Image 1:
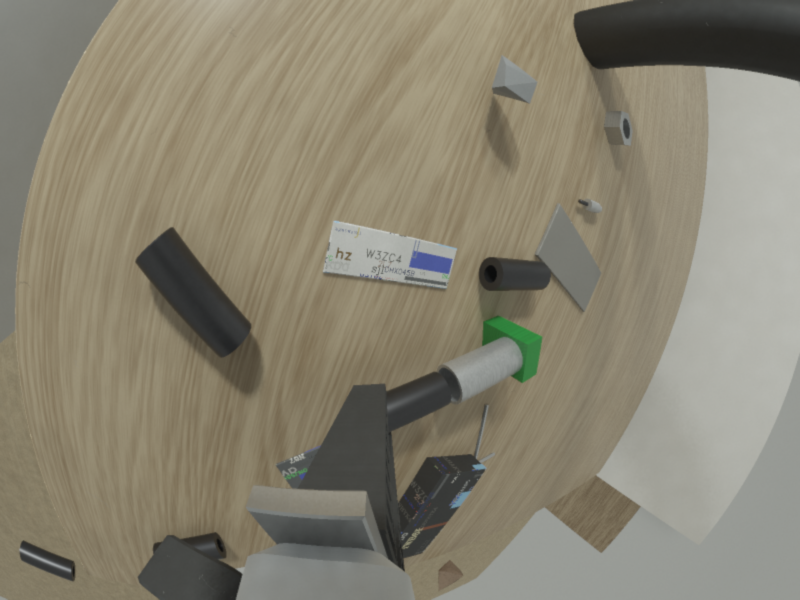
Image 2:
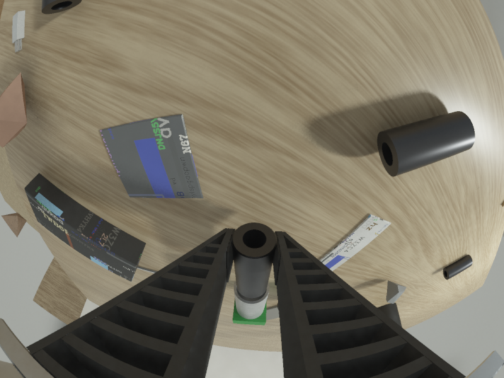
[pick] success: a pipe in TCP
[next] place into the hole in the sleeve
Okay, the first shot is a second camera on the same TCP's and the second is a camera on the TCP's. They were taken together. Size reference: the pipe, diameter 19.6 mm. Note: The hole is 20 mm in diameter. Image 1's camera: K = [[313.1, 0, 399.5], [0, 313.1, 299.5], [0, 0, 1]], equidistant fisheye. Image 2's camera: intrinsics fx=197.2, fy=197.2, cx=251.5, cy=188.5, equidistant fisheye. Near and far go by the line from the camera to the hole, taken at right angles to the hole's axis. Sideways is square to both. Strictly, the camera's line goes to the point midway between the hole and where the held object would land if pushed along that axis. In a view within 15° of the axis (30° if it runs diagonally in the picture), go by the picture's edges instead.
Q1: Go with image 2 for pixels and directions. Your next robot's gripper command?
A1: It's lined up and straight, so slide it straight in.

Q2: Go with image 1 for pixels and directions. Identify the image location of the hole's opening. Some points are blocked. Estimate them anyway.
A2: x=448, y=384

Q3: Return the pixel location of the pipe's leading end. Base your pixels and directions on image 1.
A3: x=440, y=388

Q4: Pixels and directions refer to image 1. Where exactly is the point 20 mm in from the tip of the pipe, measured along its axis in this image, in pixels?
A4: x=407, y=403

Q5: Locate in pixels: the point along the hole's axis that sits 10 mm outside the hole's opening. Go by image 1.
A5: x=433, y=391

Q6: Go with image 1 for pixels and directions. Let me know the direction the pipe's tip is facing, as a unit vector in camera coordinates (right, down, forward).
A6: [0.87, -0.25, 0.42]

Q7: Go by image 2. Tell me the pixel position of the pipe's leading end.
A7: x=251, y=284

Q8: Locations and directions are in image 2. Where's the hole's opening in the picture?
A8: x=251, y=287

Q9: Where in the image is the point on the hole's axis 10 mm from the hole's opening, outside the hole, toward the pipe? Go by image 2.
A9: x=251, y=281

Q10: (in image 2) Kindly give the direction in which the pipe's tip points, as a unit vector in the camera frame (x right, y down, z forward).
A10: [-0.02, 0.77, 0.64]

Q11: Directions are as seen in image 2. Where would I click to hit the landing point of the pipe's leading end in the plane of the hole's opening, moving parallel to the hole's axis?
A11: x=251, y=287

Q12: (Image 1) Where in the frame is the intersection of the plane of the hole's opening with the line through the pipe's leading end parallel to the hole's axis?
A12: x=448, y=384
